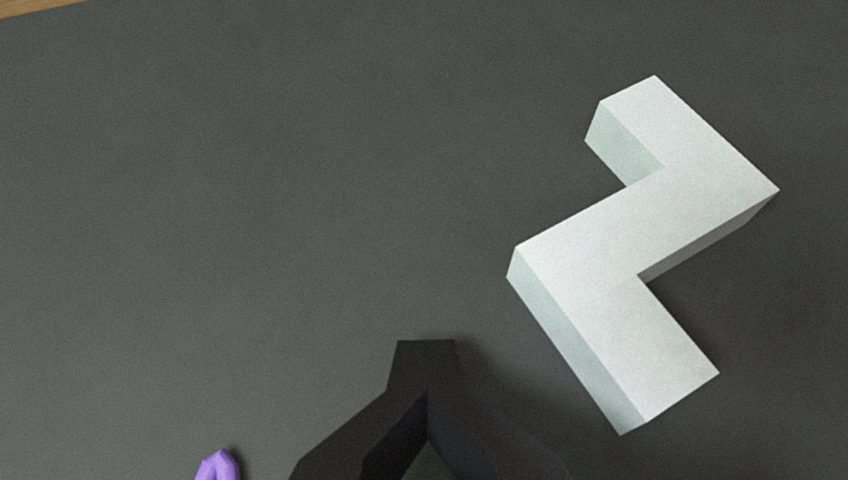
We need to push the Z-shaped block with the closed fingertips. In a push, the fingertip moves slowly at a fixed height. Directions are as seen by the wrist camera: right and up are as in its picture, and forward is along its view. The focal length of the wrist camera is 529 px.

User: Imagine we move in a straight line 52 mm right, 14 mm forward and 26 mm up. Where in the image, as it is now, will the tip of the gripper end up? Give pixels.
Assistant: (582, 273)

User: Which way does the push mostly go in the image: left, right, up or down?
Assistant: right

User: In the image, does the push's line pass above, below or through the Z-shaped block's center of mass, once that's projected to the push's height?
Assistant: Through it

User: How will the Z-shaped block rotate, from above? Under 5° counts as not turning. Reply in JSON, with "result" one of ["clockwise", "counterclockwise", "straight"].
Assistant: {"result": "straight"}

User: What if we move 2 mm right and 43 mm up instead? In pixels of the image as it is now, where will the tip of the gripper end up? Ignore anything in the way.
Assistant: (433, 222)

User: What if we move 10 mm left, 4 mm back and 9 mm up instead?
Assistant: (391, 336)

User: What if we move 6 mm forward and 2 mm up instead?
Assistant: (426, 351)
